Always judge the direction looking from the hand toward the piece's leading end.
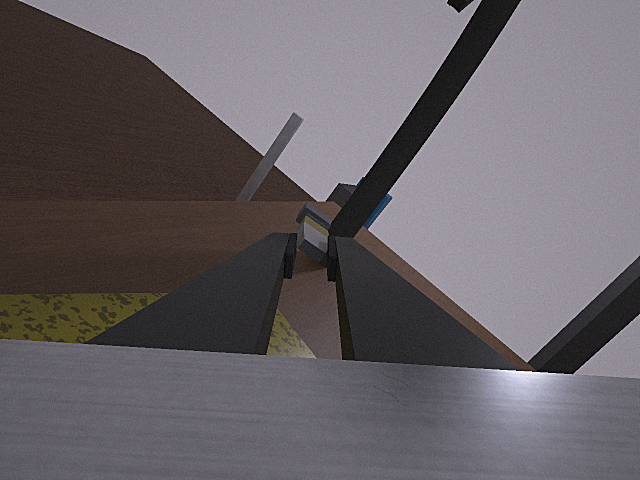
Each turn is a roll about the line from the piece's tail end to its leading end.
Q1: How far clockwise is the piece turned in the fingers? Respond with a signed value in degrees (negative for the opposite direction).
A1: 31.7
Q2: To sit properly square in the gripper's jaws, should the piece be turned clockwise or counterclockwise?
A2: counterclockwise
